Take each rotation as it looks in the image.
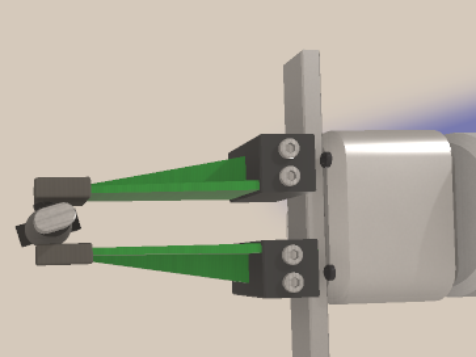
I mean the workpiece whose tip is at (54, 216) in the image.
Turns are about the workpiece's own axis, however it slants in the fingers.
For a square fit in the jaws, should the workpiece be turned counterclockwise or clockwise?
Clockwise
